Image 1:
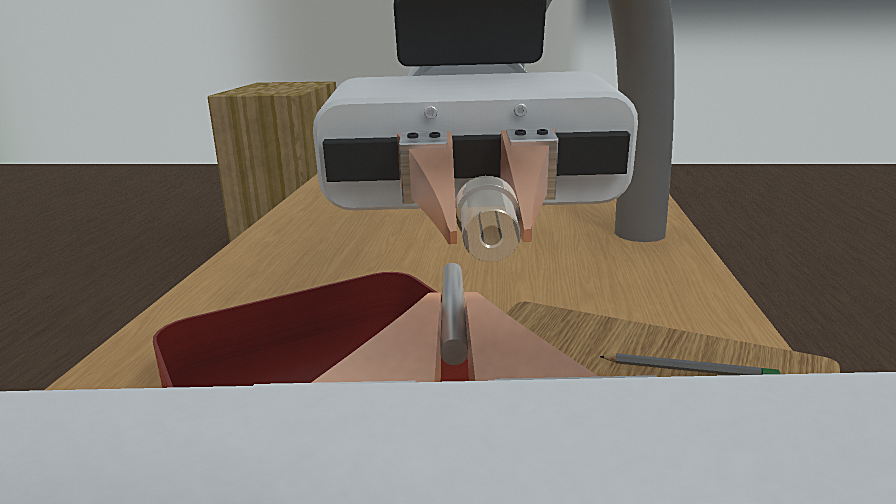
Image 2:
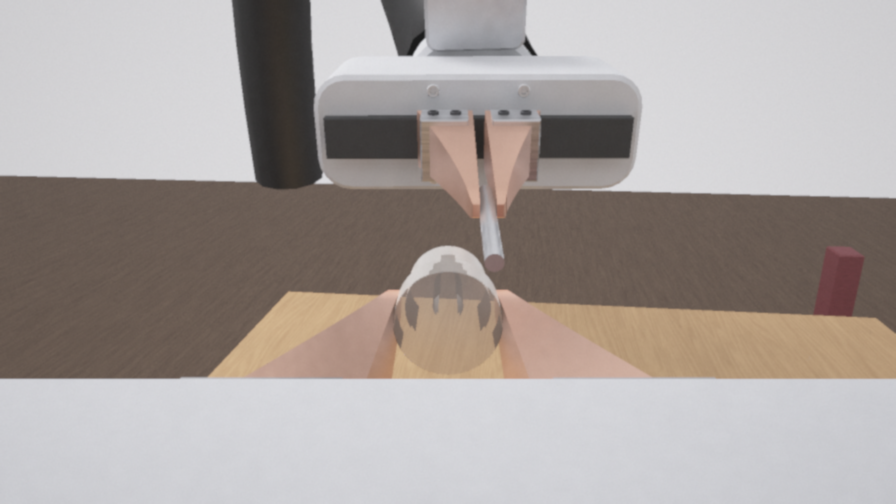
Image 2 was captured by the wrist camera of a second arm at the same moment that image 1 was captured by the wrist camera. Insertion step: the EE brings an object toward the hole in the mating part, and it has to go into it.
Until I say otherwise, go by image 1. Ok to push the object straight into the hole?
Not yet. Swing the object's back end 11° to the far side, pivoting on its tip. Shift the object 10.9 mm right. Then guide it straight in.
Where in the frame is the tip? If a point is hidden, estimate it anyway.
(452, 272)
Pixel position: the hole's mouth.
(491, 236)
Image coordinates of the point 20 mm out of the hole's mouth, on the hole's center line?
(497, 269)
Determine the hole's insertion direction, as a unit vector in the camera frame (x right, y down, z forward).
[-0.01, -0.42, 0.91]
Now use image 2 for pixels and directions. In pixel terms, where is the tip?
(494, 262)
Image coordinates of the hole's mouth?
(448, 282)
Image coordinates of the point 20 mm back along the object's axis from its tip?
(489, 229)
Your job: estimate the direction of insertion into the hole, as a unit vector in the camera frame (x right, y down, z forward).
[0.00, 0.25, -0.97]
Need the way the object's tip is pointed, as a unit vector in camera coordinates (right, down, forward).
[-0.01, 0.42, -0.91]
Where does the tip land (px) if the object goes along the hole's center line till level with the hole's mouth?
(500, 286)
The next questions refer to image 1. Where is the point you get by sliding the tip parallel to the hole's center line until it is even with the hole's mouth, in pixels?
(451, 240)
